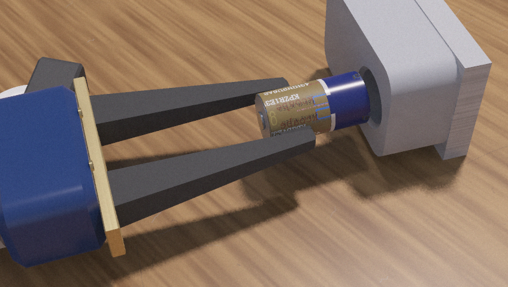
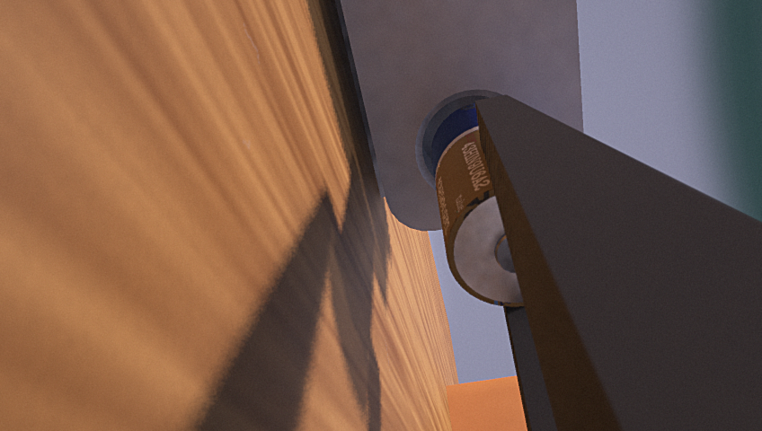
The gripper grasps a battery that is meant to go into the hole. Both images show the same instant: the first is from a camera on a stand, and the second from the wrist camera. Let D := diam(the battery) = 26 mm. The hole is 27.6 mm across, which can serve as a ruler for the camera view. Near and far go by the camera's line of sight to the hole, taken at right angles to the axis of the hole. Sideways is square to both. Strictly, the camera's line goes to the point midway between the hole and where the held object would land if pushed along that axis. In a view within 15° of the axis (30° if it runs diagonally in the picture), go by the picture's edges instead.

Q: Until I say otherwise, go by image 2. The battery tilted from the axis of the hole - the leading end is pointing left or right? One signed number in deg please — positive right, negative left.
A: 1
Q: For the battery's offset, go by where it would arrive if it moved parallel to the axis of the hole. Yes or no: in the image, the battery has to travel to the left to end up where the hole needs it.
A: Yes
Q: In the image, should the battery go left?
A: Yes
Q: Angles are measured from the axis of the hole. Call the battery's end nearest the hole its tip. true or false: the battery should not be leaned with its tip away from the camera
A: false
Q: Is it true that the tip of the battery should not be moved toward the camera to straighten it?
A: Yes
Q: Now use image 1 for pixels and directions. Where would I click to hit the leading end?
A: (360, 96)
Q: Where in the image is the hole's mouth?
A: (369, 97)
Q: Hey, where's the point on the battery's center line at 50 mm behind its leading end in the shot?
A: (262, 120)
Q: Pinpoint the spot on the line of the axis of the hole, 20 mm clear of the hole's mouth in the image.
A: (330, 105)
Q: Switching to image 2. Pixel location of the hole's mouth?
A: (473, 148)
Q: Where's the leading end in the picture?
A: (480, 150)
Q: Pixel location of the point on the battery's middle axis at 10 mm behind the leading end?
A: (486, 164)
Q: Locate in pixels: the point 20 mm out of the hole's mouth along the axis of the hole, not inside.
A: (484, 174)
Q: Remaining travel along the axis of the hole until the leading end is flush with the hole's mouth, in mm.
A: 4.7 mm
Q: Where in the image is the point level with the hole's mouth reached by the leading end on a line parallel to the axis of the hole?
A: (478, 145)
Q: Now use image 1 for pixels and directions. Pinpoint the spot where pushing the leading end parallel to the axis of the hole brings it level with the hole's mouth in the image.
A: (369, 95)
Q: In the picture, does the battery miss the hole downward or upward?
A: It misses upward in the picture.
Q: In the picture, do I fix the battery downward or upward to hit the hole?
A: Fix it downward in the picture.
